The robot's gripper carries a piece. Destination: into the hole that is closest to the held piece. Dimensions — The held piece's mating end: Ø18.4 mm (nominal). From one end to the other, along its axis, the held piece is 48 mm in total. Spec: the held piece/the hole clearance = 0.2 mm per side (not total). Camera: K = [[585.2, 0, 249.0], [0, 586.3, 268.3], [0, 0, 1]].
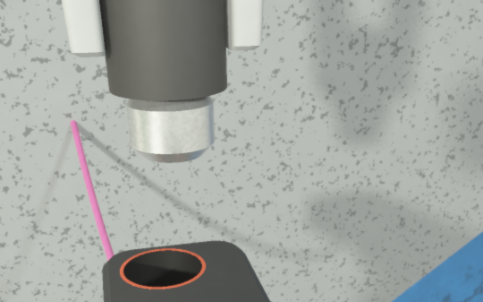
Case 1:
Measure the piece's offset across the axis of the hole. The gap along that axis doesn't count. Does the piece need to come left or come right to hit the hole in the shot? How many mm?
Left, 4 mm
